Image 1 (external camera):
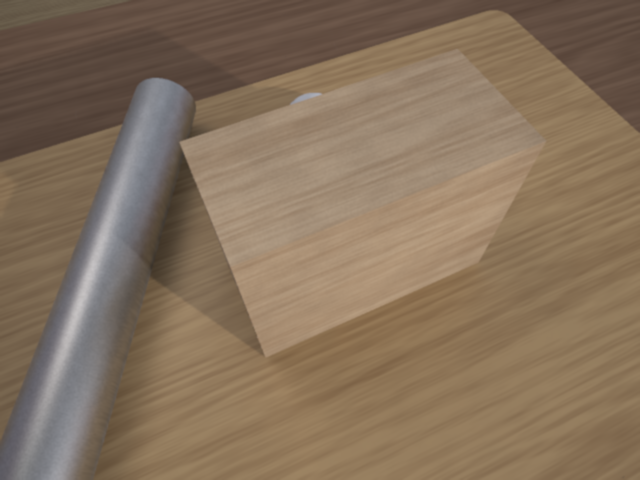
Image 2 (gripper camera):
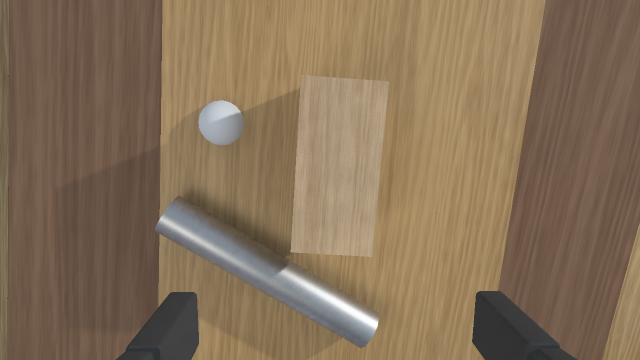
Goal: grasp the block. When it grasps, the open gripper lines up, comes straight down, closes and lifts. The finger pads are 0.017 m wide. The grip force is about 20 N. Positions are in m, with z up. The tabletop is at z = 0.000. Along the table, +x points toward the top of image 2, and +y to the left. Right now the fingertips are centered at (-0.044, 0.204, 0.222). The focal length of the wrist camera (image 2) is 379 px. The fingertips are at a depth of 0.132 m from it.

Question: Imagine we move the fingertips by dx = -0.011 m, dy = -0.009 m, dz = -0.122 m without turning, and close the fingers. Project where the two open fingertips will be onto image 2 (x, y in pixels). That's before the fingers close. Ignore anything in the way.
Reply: (266, 238) and (409, 238)

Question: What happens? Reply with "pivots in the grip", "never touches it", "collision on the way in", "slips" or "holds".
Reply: never touches it

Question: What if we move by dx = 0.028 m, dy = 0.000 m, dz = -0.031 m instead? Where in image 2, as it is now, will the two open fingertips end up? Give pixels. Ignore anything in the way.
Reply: (216, 215) and (446, 216)

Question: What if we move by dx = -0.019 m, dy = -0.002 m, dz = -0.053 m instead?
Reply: (235, 298) and (429, 297)
